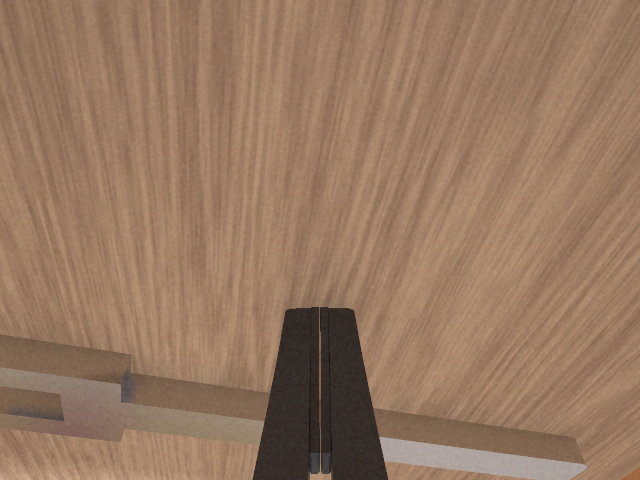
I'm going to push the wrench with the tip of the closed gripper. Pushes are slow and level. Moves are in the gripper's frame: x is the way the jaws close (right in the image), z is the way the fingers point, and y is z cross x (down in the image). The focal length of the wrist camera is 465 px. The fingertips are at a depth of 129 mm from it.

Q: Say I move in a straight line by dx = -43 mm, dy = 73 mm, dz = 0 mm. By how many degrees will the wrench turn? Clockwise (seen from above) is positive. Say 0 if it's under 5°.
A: -18

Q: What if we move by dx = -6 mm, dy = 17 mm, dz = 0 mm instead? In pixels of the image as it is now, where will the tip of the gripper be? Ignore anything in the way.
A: (301, 353)

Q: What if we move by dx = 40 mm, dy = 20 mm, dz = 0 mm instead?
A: (450, 359)

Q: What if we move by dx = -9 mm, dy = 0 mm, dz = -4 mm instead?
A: (286, 330)
